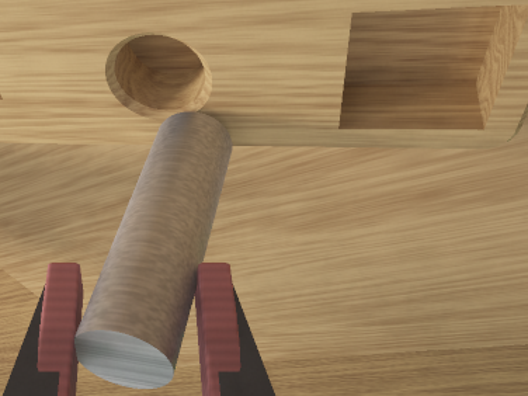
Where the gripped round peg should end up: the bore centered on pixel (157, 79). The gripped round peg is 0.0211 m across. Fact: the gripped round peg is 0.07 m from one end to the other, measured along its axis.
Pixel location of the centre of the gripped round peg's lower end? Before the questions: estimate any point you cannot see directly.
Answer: (194, 143)
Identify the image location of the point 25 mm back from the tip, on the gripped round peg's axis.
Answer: (173, 206)
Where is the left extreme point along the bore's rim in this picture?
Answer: (112, 68)
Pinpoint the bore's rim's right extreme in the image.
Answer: (203, 90)
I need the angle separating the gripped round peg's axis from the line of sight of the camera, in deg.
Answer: 40
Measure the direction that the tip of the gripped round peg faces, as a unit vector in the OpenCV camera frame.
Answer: [0.27, -0.73, 0.64]
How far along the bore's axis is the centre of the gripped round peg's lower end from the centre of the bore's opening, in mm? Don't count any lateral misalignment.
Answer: 3 mm
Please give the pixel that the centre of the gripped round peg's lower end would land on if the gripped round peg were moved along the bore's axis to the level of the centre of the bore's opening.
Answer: (195, 136)
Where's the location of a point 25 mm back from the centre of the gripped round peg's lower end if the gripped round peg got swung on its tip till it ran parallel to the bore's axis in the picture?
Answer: (179, 215)
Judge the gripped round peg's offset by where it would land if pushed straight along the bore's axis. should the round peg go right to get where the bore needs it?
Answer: no
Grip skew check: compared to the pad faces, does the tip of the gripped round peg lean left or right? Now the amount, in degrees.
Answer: 15 deg right
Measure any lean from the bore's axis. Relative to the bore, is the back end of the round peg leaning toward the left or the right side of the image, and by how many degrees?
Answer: Toward the left side, 5 degrees
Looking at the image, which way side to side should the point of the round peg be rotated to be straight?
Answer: Left
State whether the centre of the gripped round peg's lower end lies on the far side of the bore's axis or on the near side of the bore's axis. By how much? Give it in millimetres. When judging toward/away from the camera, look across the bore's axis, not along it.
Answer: 17 mm to the far side
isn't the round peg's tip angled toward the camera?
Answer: no
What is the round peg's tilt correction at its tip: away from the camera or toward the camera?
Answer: The tip needs 6° toward the camera.
